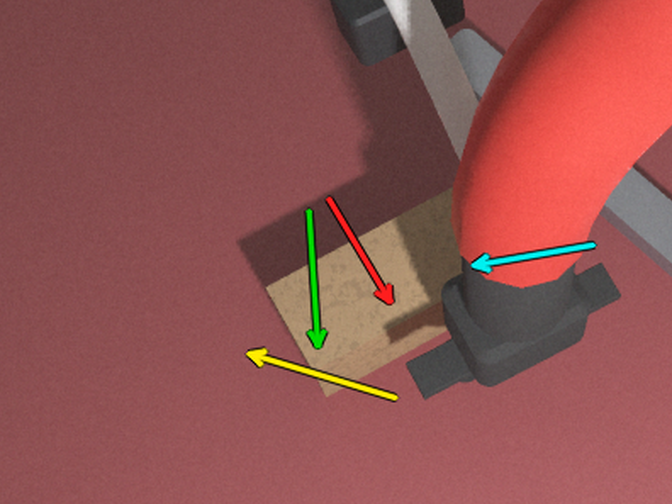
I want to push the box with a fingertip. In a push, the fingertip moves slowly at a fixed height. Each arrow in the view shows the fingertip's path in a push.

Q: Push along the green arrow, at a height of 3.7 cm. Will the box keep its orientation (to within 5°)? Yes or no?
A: No
